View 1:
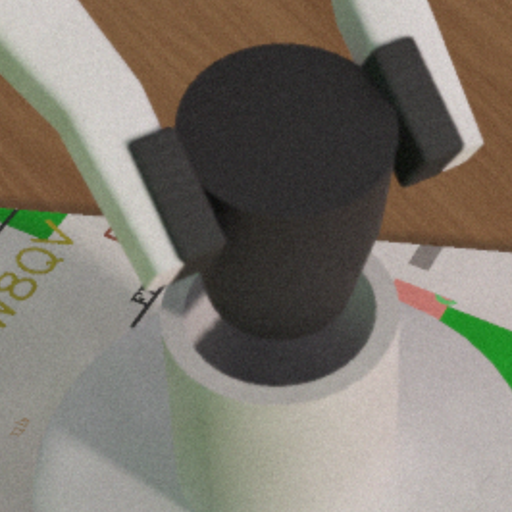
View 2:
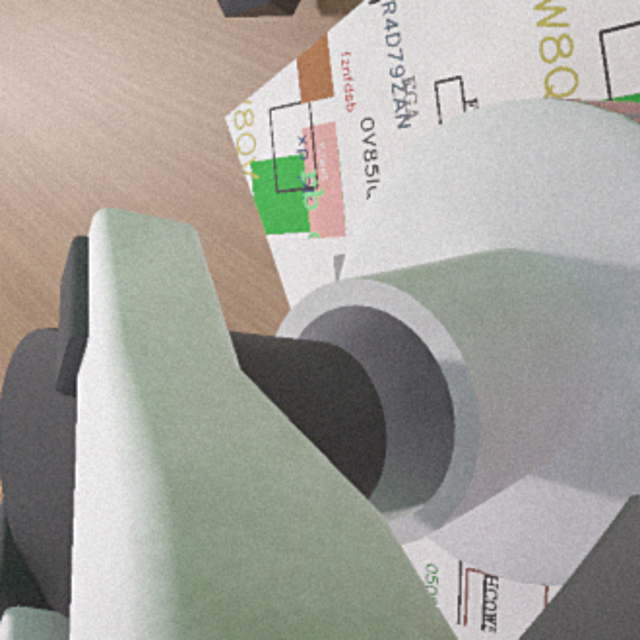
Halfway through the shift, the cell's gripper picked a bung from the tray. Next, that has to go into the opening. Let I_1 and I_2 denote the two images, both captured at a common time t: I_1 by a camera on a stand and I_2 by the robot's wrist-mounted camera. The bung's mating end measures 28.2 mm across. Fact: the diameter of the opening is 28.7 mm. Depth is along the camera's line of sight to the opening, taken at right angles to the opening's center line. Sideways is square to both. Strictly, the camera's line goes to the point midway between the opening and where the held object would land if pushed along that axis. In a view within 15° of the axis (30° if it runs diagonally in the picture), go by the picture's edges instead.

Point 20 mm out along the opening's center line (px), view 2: (244, 455)
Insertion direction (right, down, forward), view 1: [-0.04, 0.69, 0.72]
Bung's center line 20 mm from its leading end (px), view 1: (283, 195)
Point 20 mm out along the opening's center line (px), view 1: (276, 219)
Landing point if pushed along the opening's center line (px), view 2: (361, 415)
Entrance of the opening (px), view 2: (361, 416)
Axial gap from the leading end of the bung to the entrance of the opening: 7.4 mm

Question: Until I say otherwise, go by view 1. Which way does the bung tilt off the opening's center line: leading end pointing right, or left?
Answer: Left
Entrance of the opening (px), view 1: (280, 310)
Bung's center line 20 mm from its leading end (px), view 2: (181, 456)
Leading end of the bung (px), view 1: (278, 277)
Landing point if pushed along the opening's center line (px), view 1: (280, 310)

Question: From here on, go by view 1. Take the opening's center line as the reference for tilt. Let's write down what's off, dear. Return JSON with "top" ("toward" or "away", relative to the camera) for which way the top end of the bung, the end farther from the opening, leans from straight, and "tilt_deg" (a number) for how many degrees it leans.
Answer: {"top": "toward", "tilt_deg": 6}

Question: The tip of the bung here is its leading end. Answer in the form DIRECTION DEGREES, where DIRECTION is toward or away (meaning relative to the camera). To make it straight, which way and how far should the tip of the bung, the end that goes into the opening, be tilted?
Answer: toward 6
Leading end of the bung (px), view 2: (321, 429)

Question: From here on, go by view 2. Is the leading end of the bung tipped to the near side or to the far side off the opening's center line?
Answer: Near side

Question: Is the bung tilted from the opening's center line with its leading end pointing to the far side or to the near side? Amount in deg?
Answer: 4 degrees to the near side
